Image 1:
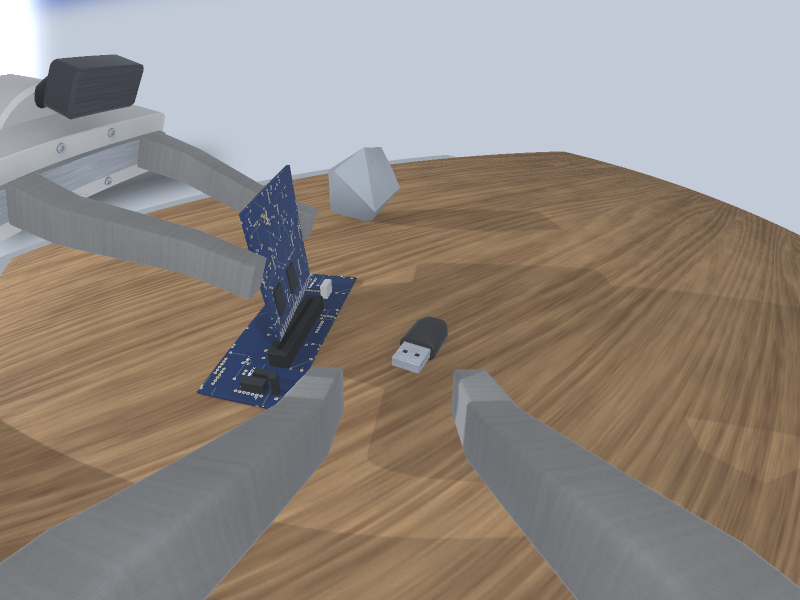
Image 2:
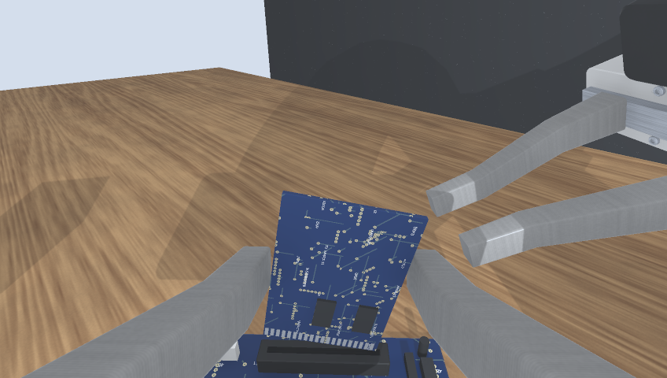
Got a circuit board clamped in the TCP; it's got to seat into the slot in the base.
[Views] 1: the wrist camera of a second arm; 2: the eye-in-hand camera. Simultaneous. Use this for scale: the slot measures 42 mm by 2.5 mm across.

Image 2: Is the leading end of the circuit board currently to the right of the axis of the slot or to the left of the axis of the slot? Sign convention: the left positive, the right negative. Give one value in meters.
0.0012

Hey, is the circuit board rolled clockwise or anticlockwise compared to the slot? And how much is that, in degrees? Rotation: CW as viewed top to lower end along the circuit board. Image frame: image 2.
0°

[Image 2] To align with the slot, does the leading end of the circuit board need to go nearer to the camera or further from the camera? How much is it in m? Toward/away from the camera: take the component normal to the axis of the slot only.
0.0004 m further

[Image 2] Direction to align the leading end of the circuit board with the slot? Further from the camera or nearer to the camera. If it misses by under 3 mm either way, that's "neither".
neither

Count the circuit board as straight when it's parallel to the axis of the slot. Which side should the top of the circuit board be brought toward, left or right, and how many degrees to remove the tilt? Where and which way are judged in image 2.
Left, 11°

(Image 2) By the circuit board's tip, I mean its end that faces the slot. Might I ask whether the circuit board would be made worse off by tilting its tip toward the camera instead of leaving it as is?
No

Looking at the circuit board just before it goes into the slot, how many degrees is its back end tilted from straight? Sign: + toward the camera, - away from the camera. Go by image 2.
+2°
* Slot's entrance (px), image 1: (297, 321)
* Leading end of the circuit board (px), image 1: (295, 308)
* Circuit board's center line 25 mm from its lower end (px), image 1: (283, 262)
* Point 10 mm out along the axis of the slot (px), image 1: (294, 302)
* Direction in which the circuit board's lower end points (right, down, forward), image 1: [0.03, 0.76, 0.65]
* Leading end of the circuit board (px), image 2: (320, 341)
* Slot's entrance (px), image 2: (323, 350)
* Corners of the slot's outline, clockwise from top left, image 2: (267, 346), (379, 349), (380, 355), (266, 352)
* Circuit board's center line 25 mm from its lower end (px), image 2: (333, 292)
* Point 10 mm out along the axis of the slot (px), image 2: (323, 332)
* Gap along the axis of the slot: 0.0061 m
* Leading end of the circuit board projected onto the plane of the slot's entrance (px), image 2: (320, 352)
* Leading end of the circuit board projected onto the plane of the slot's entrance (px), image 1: (296, 319)

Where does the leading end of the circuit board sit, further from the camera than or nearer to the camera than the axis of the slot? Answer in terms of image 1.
Further

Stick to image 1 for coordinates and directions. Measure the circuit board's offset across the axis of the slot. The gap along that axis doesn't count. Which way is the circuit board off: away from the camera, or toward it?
away
